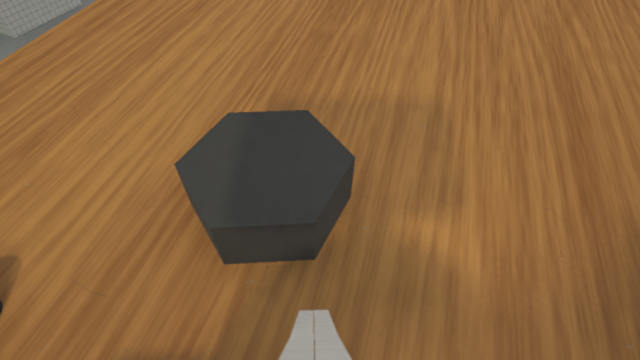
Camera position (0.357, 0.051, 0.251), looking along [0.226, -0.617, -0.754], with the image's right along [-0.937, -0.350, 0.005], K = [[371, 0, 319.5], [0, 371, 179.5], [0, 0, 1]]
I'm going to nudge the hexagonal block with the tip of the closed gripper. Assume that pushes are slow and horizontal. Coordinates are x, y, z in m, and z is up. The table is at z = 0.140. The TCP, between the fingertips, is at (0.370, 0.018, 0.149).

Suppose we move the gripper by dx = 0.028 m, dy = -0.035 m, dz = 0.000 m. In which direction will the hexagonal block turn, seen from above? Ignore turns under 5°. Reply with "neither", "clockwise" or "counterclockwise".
neither
